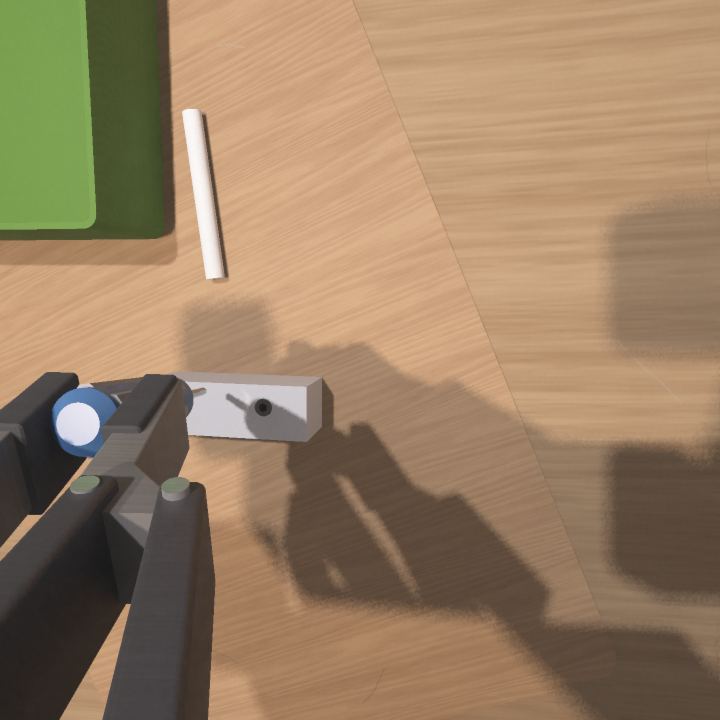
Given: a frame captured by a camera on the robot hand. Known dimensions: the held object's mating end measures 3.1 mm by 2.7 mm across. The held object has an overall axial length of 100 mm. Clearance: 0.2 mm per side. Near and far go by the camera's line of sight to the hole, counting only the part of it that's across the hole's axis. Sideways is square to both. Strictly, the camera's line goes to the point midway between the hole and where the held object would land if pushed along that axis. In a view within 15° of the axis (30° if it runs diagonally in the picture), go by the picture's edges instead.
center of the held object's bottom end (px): [203, 391]
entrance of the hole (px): [262, 407]
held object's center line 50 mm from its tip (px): [158, 403]
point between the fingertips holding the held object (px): [117, 414]
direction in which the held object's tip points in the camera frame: [-0.01, -0.01, 1.00]
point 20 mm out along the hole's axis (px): [244, 418]
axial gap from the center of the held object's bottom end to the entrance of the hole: 16.0 mm
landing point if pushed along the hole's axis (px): [220, 384]

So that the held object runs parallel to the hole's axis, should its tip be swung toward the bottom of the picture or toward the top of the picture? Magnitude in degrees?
up, 1 deg

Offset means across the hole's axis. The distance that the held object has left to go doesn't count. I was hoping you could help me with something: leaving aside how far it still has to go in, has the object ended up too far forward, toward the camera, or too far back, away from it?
back

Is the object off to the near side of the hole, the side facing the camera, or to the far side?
far

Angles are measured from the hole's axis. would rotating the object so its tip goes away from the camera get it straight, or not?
no

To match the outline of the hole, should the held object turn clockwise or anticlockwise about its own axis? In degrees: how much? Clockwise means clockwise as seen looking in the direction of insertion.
Hard to tell from this view: somewhere between 29 deg clockwise and 5 deg anticlockwise. I'd look again from closer, or from another side.
